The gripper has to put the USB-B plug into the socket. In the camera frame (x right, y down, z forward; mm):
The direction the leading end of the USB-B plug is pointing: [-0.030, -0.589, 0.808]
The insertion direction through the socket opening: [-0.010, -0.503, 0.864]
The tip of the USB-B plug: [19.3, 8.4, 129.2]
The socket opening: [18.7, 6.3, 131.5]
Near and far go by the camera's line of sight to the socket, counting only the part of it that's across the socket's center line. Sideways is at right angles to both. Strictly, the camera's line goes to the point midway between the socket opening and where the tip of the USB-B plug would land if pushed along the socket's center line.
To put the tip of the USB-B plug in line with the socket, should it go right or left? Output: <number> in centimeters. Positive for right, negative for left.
0.0
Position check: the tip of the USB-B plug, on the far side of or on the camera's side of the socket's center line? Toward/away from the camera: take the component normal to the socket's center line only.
far side
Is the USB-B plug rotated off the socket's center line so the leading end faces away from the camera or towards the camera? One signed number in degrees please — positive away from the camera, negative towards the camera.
-6
